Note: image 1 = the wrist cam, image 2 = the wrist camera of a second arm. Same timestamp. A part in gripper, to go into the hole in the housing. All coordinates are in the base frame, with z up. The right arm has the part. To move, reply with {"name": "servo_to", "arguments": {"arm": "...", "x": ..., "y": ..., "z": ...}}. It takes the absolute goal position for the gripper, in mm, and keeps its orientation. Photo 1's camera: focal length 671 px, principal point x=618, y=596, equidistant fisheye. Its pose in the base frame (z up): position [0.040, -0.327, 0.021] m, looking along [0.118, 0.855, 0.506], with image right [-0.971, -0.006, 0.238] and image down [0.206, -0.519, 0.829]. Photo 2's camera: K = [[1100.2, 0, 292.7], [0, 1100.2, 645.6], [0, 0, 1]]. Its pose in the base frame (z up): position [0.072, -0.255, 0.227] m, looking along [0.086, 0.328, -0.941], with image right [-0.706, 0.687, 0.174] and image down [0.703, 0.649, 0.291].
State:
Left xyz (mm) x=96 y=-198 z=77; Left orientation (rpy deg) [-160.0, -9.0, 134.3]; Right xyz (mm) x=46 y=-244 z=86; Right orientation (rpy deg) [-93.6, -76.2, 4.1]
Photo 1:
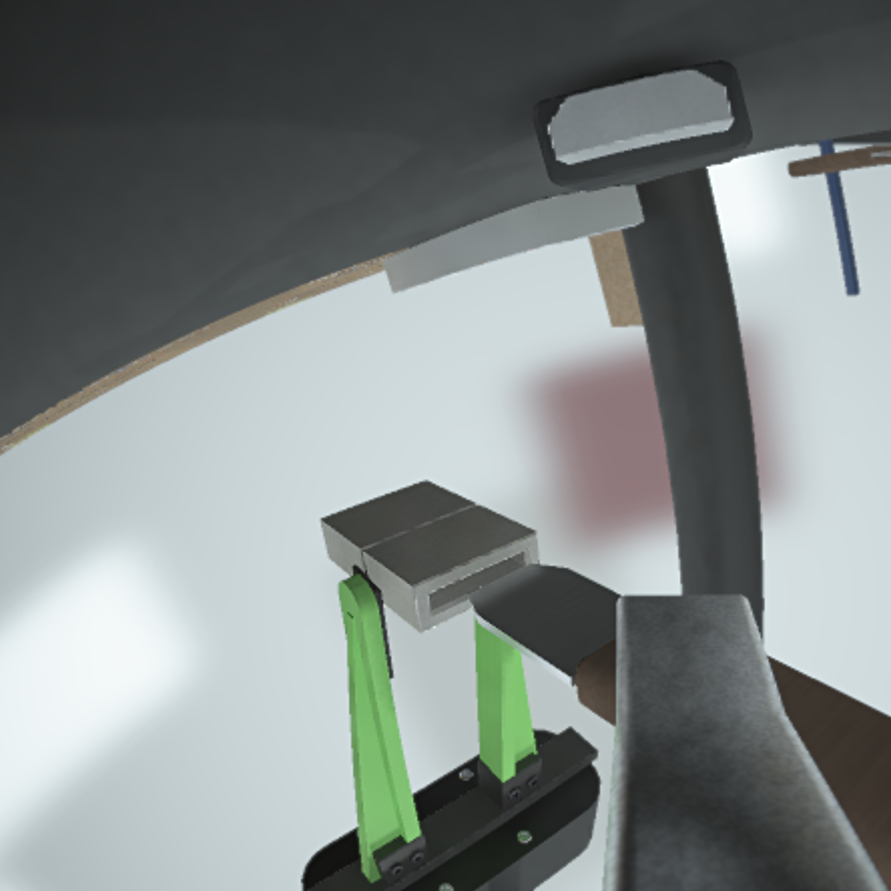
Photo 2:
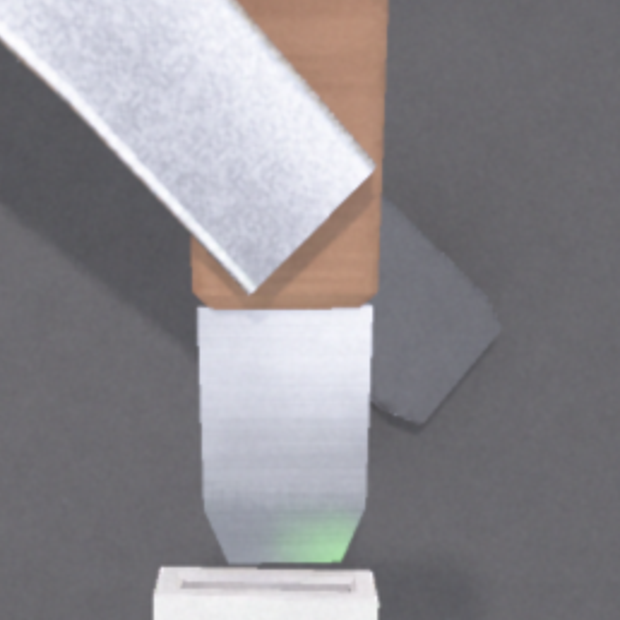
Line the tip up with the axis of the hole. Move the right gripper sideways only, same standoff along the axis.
{"name": "servo_to", "arguments": {"arm": "right", "x": 48, "y": -246, "z": 86}}
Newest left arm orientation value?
[-160.0, -9.0, 134.3]
